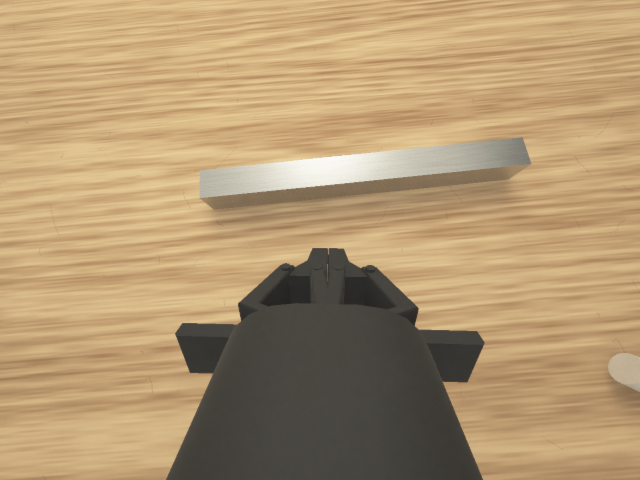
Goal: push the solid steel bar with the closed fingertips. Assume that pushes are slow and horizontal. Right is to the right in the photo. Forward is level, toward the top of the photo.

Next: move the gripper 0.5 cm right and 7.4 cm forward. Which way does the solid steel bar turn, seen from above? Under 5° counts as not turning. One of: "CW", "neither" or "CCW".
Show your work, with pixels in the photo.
The push goes from (327, 265) to (334, 153).
In the photo, it goes mostly up.
The center of mass is at (360, 175).
The push's line passes left of the center of mass.
Pushing up, left of the center of mass, turns it clockwise.
Answer: CW

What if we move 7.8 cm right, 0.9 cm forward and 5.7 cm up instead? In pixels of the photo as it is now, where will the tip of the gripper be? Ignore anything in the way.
(543, 219)
